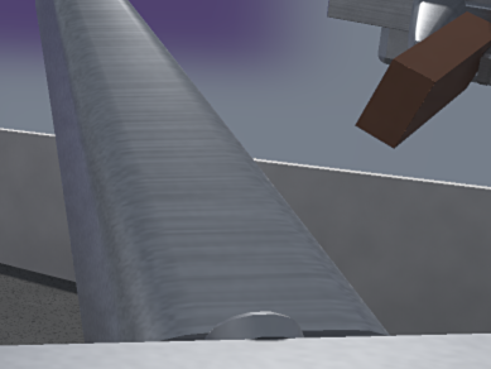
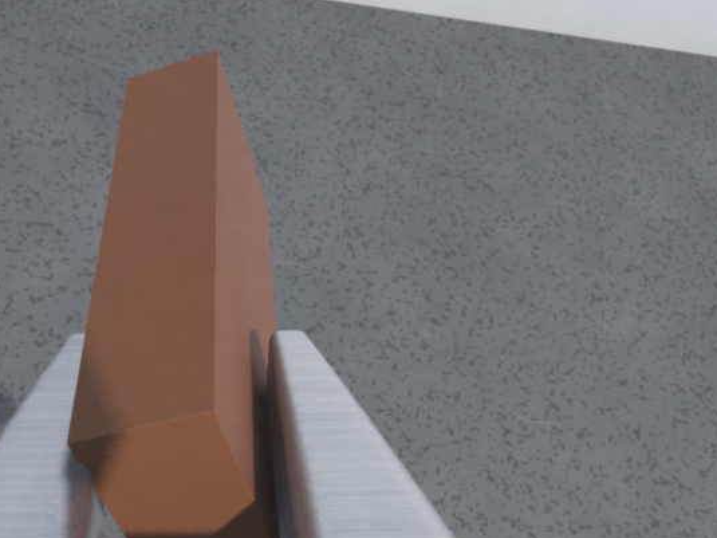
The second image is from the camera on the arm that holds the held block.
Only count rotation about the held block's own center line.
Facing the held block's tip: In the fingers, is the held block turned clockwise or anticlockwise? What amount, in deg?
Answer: Clockwise, 18°

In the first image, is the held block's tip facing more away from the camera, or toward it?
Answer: Toward

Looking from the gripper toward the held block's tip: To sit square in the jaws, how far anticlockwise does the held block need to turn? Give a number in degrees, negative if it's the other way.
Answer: -18

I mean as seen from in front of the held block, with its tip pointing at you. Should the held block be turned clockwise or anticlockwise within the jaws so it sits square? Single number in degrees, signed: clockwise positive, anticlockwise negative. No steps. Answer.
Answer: -18

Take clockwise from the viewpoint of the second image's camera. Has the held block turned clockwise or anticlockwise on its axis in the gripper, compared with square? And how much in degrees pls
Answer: Anticlockwise, 18°
